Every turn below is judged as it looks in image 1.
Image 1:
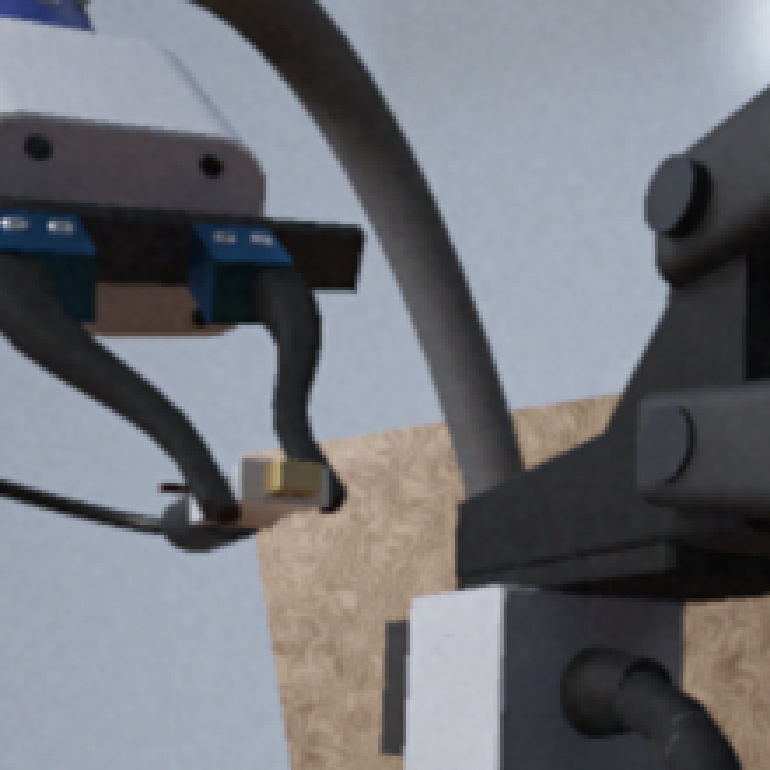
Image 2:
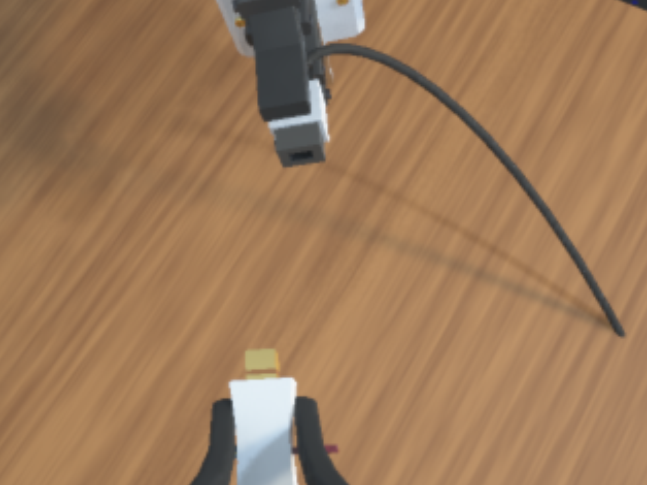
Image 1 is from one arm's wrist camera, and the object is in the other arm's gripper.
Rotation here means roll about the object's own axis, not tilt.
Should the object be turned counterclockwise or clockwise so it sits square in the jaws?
counterclockwise
